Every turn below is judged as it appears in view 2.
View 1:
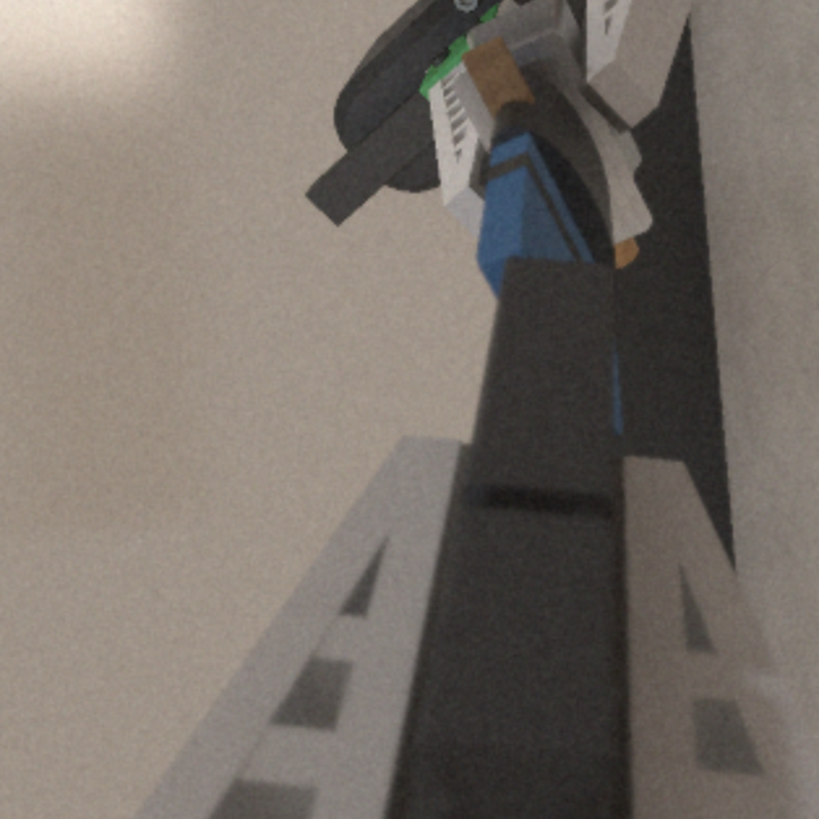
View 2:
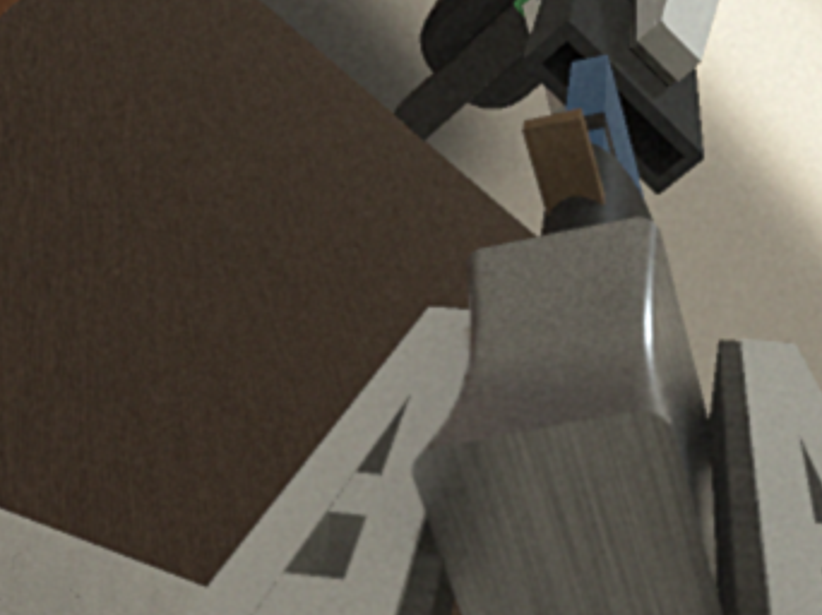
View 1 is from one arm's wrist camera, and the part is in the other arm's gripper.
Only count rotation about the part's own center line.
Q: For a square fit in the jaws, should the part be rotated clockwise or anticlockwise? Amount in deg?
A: Clockwise, 18 deg
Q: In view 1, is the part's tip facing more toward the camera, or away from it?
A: Toward
